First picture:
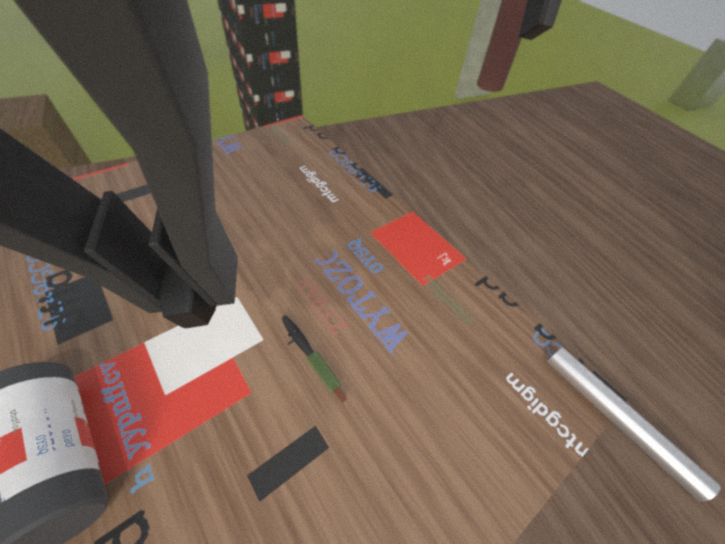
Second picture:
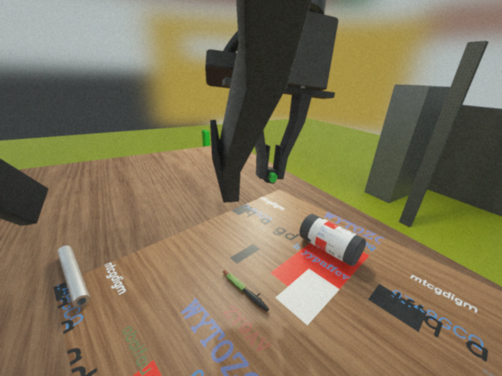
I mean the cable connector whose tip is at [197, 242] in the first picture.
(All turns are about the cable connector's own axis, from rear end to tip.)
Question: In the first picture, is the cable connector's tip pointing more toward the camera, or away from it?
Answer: Away

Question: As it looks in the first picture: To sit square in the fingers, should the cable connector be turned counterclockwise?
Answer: No
